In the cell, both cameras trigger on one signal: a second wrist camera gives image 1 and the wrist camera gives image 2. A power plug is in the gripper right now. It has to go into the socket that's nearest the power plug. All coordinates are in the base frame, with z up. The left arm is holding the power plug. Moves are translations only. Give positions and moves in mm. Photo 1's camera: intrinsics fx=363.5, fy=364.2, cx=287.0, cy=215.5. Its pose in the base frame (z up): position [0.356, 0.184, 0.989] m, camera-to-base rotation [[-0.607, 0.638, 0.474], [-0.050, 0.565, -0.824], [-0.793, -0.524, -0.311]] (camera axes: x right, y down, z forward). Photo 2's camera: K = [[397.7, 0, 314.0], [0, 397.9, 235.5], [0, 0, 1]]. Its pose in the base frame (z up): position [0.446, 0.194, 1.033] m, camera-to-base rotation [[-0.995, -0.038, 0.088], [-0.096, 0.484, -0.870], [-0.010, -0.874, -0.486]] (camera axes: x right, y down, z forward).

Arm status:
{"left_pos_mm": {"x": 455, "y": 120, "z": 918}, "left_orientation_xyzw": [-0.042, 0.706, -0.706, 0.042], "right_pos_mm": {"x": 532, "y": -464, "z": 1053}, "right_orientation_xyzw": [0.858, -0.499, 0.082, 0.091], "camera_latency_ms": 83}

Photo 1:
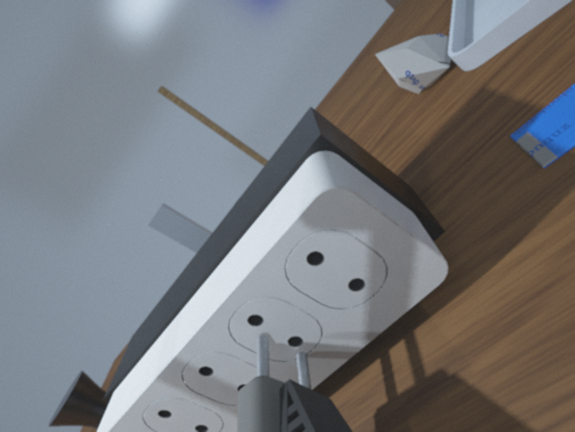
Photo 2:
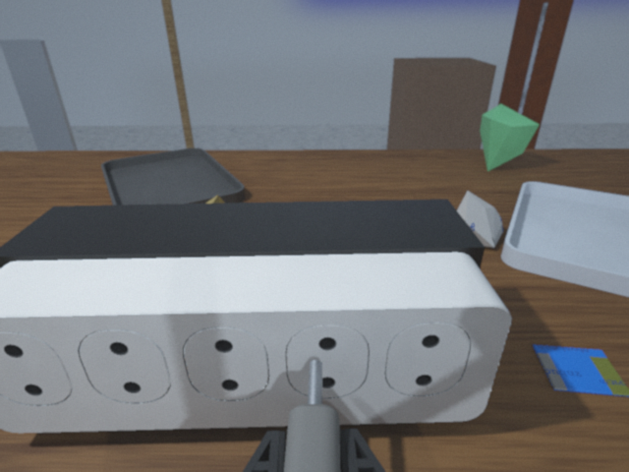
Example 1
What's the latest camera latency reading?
83 ms
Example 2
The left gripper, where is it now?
{"x": 455, "y": 120, "z": 918}
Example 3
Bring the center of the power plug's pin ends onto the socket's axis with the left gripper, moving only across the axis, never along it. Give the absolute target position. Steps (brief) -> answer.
Now at {"x": 455, "y": 120, "z": 918}
Move by {"x": -4, "y": 0, "z": 6}
x: 455 - 4 = 451
y: 120 + 0 = 120
z: 918 + 6 = 924
=> {"x": 451, "y": 120, "z": 924}
